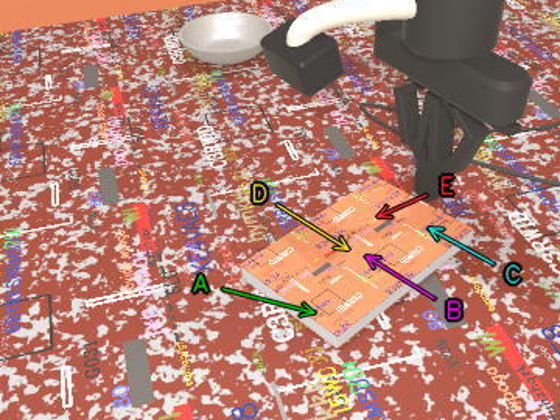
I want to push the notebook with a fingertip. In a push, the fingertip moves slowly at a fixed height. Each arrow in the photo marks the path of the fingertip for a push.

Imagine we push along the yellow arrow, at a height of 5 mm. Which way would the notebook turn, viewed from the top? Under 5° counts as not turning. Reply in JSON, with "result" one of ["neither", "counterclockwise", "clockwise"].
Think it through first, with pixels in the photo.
The push goes from (277, 204) to (348, 249).
In the photo, it goes mostly right.
The center of mass is at (358, 252).
The push's line passes through the center of mass.
Pushing right, through the center of mass, slides it with almost no turn.
Answer: {"result": "neither"}
